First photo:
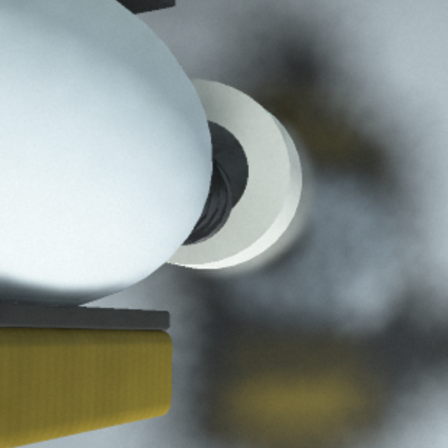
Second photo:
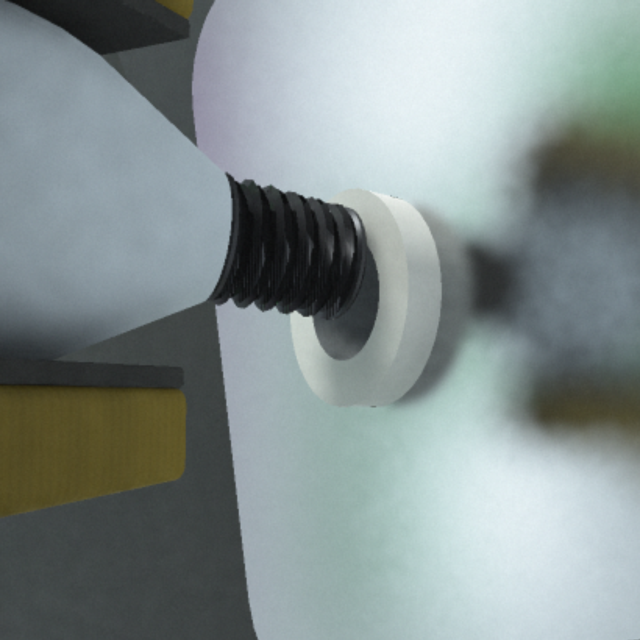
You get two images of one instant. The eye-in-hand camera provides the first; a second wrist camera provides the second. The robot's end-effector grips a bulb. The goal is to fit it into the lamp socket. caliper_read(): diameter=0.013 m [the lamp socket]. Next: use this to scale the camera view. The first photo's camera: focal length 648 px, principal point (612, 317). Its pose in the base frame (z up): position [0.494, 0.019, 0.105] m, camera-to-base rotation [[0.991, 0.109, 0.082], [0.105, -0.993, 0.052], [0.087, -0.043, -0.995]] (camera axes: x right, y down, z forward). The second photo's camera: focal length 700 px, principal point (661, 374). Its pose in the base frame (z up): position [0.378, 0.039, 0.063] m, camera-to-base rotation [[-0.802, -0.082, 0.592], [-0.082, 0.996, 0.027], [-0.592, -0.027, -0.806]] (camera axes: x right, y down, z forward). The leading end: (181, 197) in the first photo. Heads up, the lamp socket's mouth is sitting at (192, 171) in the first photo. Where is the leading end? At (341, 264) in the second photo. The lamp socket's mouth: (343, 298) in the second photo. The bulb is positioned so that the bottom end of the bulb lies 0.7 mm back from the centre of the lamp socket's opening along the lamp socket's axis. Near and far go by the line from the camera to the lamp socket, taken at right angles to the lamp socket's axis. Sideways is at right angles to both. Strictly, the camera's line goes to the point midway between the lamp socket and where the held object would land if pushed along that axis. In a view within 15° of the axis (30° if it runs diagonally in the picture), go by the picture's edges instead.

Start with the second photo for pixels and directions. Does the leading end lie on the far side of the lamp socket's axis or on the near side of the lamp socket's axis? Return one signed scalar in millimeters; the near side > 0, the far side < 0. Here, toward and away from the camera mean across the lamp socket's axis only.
0

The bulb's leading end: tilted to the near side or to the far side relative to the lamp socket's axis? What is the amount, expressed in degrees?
near side, 5°

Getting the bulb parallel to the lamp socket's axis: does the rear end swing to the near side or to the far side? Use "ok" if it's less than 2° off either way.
near side

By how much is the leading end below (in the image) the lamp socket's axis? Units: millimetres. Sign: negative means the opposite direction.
-3

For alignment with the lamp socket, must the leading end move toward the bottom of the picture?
yes

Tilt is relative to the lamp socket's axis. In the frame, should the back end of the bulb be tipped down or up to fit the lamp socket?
down
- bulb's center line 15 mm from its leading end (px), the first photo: (104, 171)
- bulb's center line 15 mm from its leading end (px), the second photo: (167, 228)
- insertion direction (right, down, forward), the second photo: [0.59, 0.03, 0.81]
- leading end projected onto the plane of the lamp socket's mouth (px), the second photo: (348, 265)
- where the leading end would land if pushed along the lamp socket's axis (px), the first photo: (184, 198)

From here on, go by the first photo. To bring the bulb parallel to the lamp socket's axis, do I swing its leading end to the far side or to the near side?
near side

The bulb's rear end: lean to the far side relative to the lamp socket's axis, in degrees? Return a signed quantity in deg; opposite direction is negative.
-6

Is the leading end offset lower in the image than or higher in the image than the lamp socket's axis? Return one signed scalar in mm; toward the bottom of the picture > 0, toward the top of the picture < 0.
3

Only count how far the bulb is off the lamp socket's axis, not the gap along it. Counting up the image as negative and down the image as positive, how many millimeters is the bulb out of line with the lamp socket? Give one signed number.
+3 mm
